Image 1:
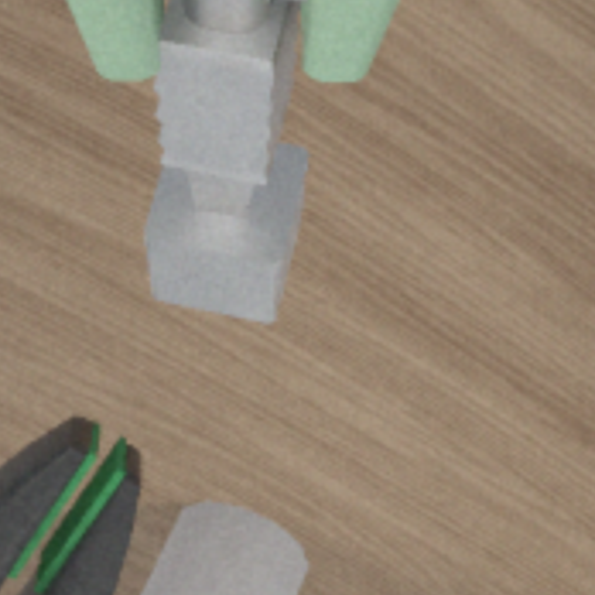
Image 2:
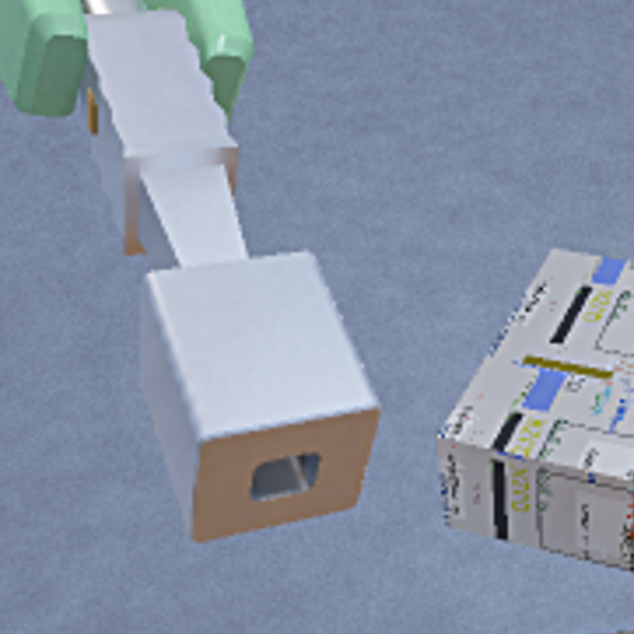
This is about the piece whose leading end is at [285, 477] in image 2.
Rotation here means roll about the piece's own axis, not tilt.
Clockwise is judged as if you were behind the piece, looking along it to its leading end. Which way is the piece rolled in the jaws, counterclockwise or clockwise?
clockwise

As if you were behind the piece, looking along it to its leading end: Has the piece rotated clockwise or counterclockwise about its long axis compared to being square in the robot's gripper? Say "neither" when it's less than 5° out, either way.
clockwise
